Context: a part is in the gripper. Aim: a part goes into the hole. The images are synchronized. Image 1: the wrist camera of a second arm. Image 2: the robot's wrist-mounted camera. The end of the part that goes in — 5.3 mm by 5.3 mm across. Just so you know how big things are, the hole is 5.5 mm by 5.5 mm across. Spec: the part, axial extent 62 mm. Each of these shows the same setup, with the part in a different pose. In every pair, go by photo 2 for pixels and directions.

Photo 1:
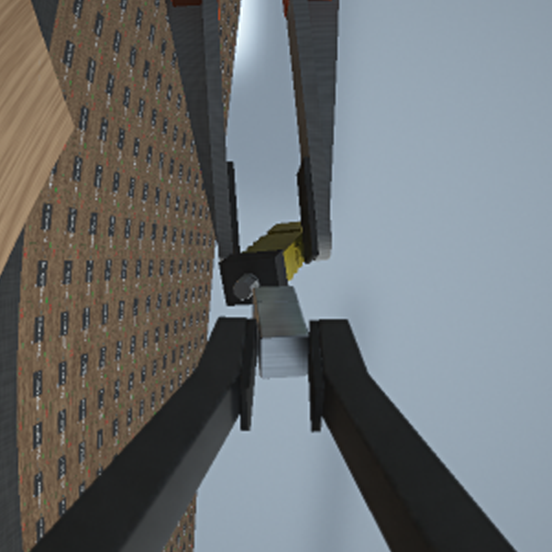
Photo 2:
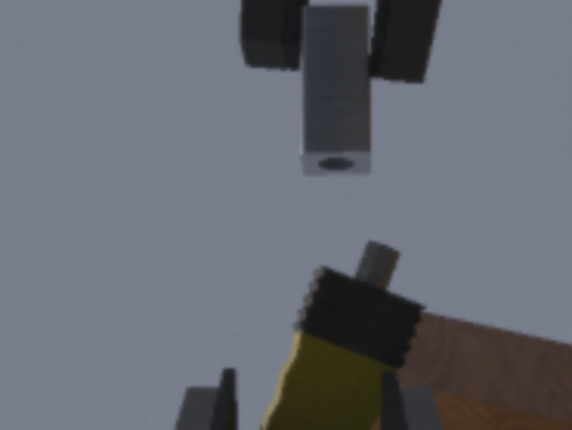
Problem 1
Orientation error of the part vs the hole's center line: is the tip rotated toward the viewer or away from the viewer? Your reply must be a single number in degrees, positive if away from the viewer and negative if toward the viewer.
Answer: -6
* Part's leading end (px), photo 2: [383, 246]
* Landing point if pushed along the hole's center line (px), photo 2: [382, 167]

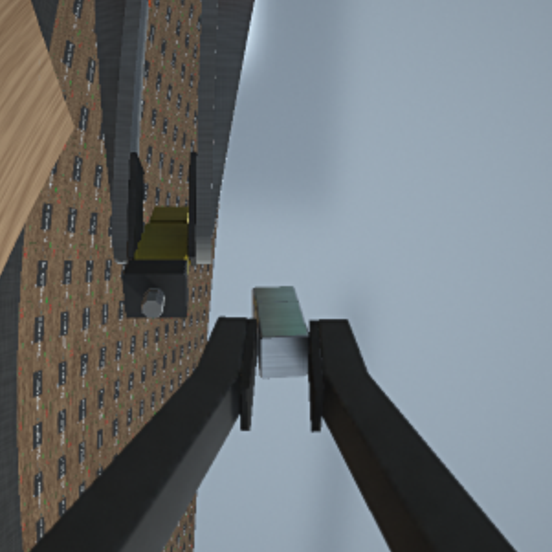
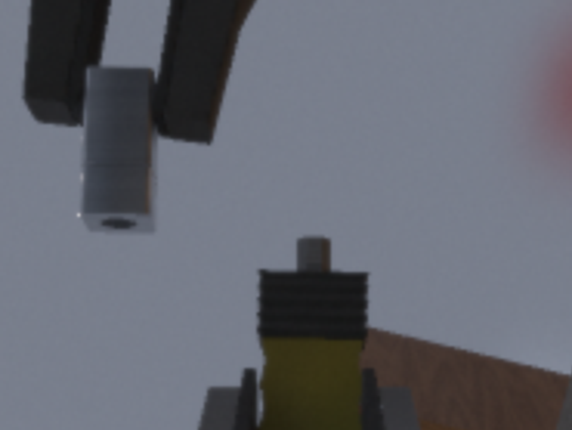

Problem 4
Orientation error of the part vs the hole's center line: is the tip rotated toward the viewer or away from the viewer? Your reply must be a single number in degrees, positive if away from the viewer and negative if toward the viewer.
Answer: 2
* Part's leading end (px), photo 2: [314, 240]
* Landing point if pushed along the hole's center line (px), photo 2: [314, 227]

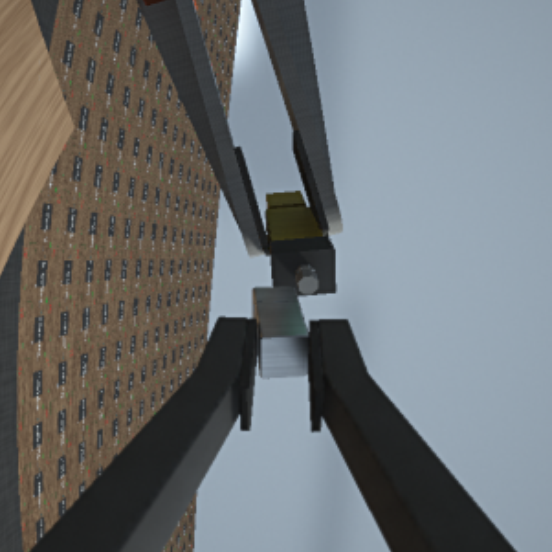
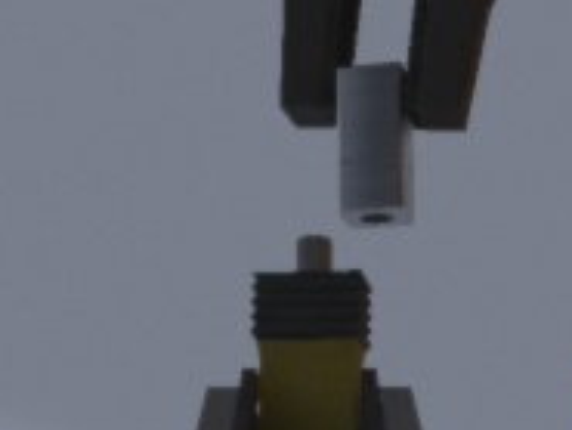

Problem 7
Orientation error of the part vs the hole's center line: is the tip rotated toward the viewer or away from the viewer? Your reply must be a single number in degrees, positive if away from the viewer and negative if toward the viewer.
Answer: 1
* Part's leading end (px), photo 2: [314, 239]
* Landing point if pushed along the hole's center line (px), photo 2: [314, 217]

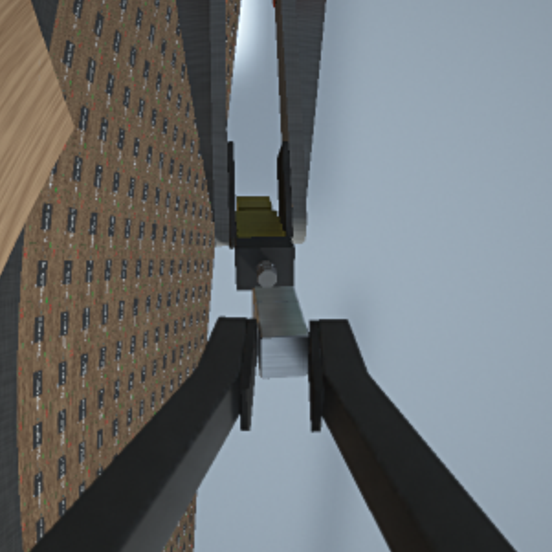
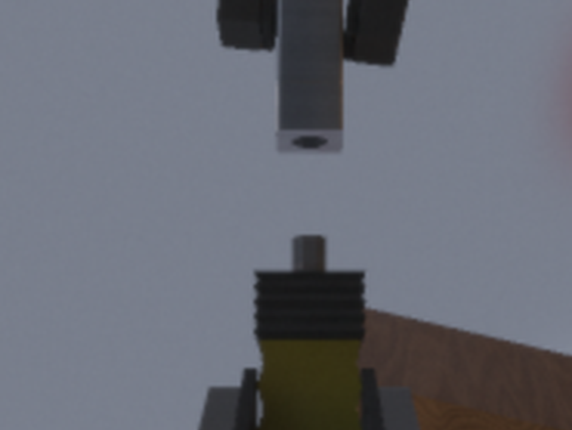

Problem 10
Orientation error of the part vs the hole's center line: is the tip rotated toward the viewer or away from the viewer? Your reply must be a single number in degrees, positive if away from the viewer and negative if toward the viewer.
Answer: 0
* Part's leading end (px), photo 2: [309, 238]
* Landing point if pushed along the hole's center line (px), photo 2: [309, 142]
